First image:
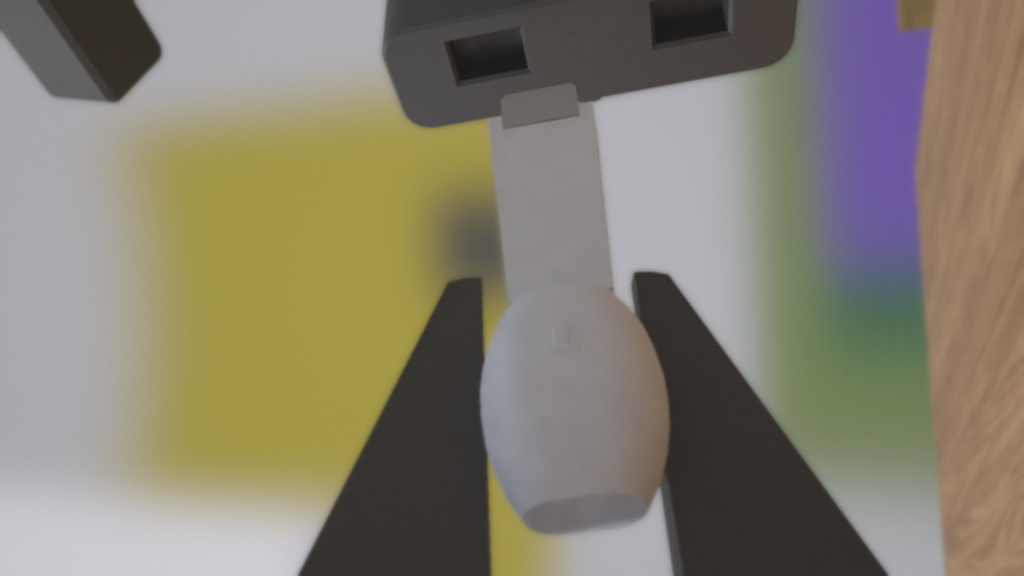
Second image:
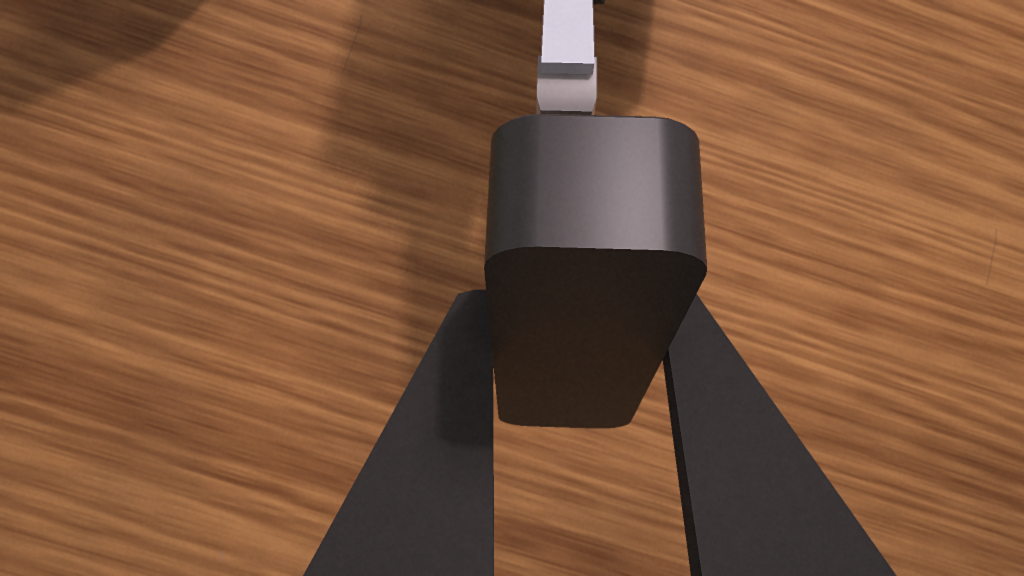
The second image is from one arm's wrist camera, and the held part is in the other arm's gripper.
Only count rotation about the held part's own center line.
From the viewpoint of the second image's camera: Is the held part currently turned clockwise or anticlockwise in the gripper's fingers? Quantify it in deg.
Clockwise, 11 degrees
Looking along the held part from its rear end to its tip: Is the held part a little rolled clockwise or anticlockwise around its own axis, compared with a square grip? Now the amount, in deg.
Anticlockwise, 11 degrees
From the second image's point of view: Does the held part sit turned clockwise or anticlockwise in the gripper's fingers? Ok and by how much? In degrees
Clockwise, 11 degrees
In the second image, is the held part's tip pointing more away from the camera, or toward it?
Toward
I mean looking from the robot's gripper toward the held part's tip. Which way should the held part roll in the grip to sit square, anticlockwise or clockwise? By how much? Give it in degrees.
Clockwise, 11 degrees
